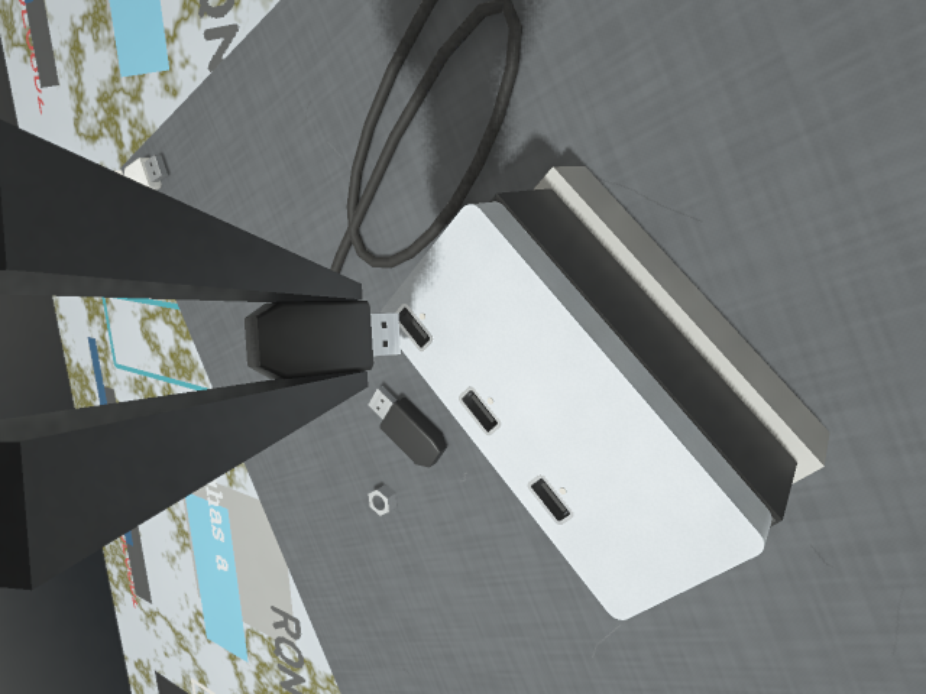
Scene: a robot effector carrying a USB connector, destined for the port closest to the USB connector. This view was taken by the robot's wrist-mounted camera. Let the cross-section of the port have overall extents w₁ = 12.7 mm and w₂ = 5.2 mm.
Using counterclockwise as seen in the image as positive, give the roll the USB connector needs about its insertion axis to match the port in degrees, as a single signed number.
35
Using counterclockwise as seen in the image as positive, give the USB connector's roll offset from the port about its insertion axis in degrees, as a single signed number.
-35
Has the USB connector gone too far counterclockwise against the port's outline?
No
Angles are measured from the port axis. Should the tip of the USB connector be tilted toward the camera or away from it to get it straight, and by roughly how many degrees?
Away from the camera, 8°
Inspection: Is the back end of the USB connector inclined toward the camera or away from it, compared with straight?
The back end is inclined 8° away from the camera.
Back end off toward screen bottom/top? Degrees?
Toward screen top, 13°
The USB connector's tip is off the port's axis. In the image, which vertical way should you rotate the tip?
Up
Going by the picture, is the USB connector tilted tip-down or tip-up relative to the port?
tip-down
